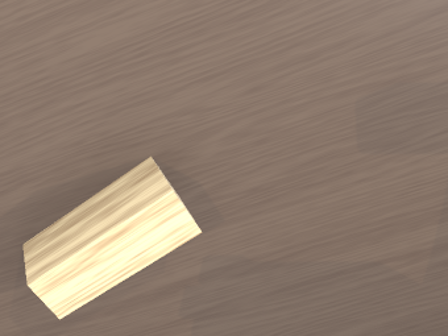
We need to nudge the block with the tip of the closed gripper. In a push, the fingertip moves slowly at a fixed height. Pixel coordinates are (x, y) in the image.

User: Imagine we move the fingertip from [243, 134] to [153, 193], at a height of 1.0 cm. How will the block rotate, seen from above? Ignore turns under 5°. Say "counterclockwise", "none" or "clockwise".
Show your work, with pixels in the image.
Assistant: In the image, it goes mostly left.
The center of mass is at [104, 239]. Projected to the push's height, it's at [101, 228].
The push's line passes through the center of mass.
Pushing left, through the center of mass, slides it with almost no turn.
Answer: none
